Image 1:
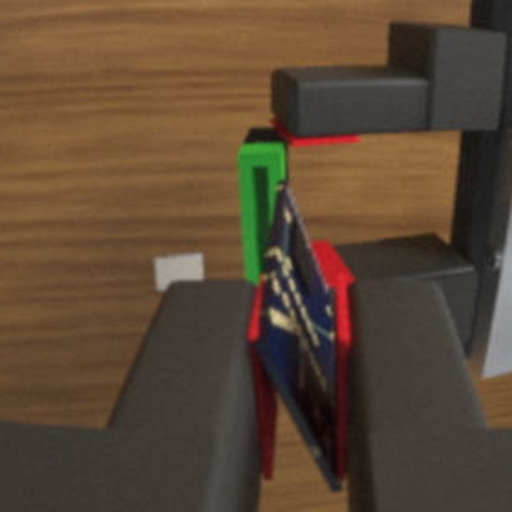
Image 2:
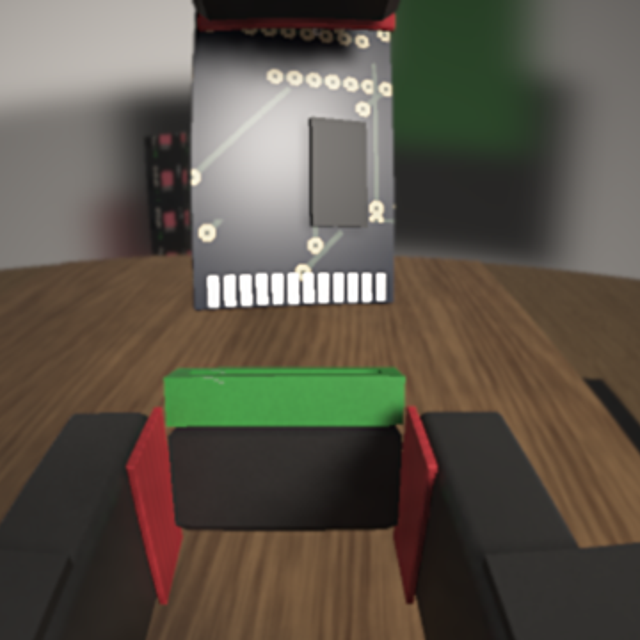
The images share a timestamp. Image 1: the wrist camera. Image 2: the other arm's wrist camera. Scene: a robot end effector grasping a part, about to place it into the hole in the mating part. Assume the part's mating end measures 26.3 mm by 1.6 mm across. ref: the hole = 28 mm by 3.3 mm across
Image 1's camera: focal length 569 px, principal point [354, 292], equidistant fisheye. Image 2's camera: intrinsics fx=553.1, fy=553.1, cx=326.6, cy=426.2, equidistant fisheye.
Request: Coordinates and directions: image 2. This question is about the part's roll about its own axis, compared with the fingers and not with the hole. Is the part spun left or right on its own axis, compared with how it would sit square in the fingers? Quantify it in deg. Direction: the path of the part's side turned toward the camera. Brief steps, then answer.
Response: Across its tip, its midline runs from [194, 310] to [391, 303]
Square in the fingers, that would run from [195, 309] to [401, 304]
So it's rolled about 19° right
Answer: right, 19 degrees
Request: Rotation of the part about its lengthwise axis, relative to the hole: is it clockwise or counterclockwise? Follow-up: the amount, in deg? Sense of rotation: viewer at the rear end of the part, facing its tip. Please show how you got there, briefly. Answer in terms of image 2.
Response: Across its tip, its midline runs from [194, 310] to [391, 303]
Matched to the hole, that would run from [195, 309] to [401, 304]
So it's rolled about 19° counterclockwise
Answer: counterclockwise, 19 degrees
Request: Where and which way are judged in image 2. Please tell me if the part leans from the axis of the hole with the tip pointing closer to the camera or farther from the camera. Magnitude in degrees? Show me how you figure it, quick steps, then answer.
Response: If it were straight, the part would be seen about 88° from end-on
It's seen about 87° from end-on
Its rear end leans 88 - 87 = 1° closer to the camera, so its tip points farther from the camera
Answer: farther, 1 degree
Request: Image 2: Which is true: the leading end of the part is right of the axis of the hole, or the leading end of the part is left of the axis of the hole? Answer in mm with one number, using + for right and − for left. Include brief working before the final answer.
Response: Tip at [298, 305], hole at [284, 371]
Gap along the axis ≈ 9.9 mm
Pushed straight in, it lands at [298, 382]
Its miss has a component of 13.6 px right
Scale that way ≈ 7.29 px/mm
Offset = 13.6 / 7.29 = 1.9 mm
Answer: 1.9
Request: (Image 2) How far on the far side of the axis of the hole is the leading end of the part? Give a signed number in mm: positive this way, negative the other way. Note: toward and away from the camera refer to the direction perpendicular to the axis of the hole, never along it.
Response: -9.3
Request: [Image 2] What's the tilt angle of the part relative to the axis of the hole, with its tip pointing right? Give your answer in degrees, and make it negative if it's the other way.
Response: 1
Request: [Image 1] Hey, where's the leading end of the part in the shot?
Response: [304, 239]
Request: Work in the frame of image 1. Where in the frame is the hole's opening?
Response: [262, 228]
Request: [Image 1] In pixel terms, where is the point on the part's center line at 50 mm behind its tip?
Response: [303, 419]
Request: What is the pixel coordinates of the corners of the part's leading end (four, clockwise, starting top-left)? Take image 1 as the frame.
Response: [277, 180], [285, 178], [329, 292], [322, 294]
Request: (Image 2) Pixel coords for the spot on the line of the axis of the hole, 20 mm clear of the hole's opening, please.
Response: [284, 233]
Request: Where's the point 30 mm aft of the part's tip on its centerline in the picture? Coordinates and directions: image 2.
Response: [295, 78]
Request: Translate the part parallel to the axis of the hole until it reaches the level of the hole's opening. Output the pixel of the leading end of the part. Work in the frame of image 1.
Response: [305, 219]
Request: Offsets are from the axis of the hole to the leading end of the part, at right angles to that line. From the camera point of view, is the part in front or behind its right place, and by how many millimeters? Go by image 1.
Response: In front, 3.5 mm
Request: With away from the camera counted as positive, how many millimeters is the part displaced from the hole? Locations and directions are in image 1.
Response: -3.5 mm
